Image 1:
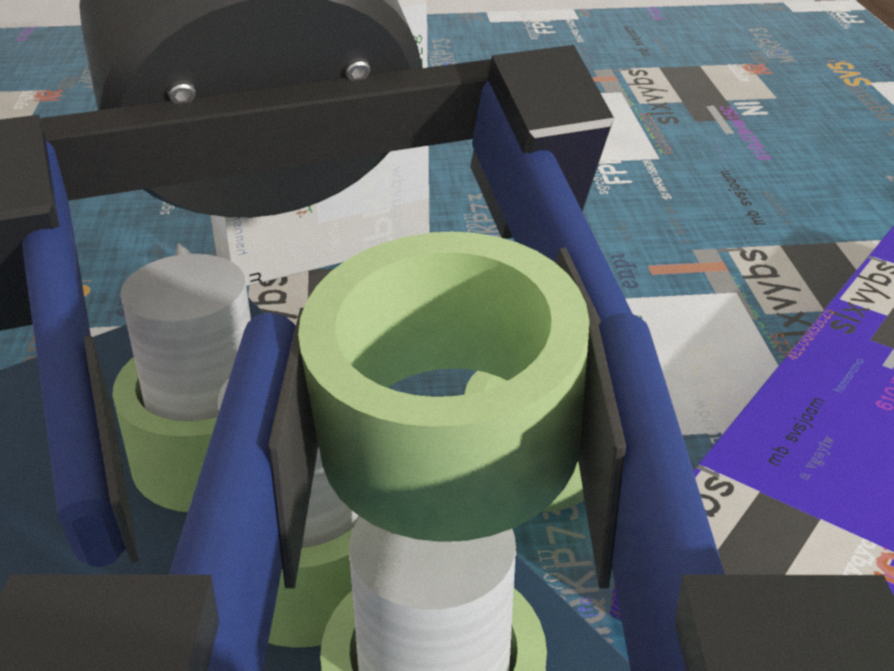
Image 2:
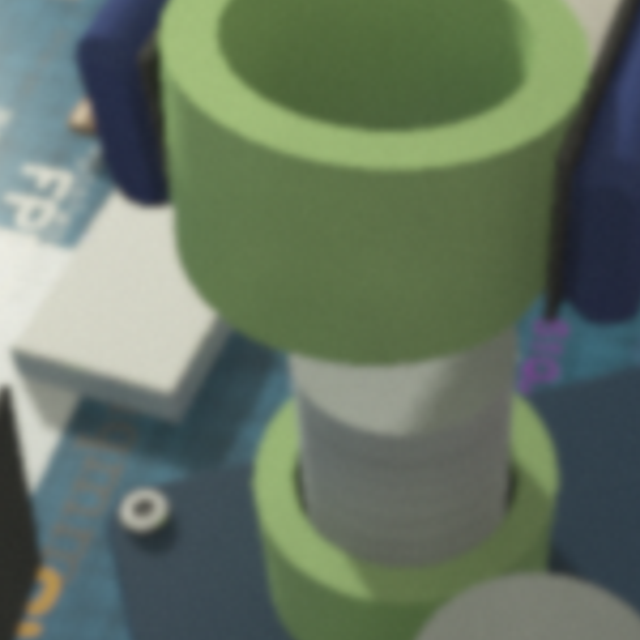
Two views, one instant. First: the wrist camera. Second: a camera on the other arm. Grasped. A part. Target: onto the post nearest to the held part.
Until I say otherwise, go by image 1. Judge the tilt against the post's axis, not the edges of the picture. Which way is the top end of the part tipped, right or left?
It's tipped left.
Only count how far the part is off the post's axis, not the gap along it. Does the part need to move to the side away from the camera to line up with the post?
No
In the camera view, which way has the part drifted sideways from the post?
To the right
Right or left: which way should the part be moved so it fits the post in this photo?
left
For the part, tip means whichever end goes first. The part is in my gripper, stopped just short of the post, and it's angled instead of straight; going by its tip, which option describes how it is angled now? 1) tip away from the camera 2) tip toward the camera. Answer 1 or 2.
1
